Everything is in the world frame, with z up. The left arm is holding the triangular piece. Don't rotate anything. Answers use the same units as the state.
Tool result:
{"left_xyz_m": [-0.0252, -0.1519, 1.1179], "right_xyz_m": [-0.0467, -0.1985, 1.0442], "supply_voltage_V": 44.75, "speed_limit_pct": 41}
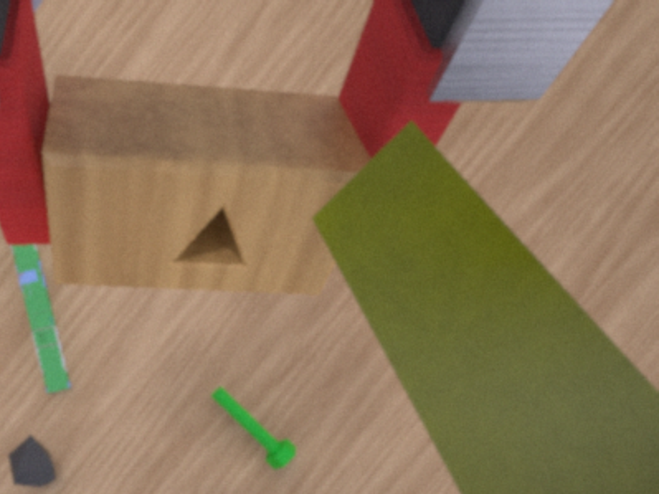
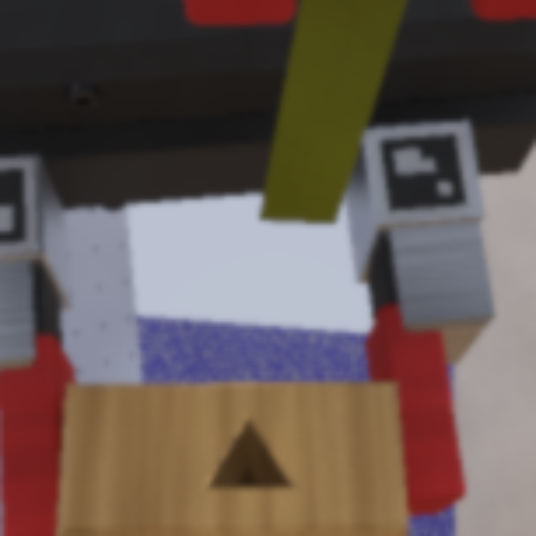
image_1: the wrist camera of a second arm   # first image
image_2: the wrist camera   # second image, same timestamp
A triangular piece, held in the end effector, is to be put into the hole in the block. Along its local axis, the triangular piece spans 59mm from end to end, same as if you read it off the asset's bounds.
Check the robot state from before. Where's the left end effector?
[-0.0252, -0.1519, 1.1179]
